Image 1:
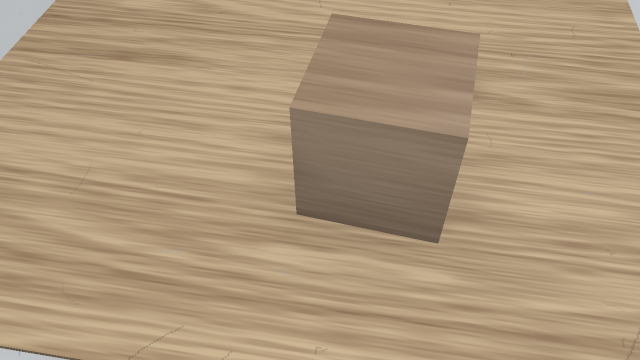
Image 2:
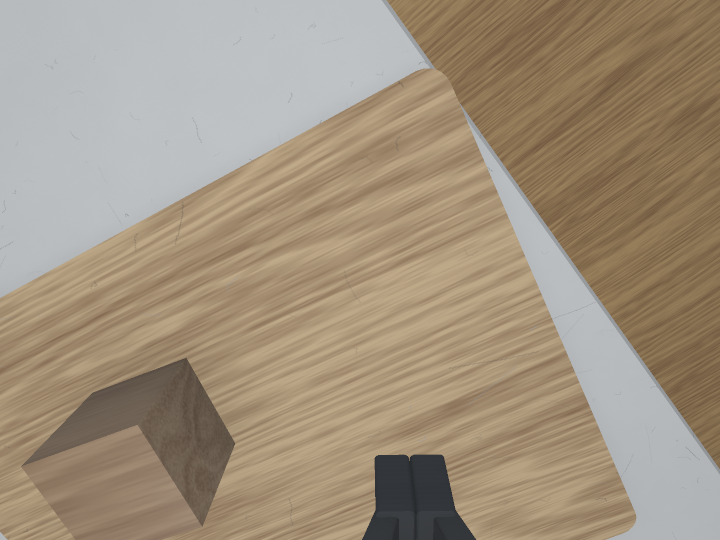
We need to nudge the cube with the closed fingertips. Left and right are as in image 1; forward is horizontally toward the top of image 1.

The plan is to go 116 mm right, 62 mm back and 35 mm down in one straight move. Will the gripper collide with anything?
No.
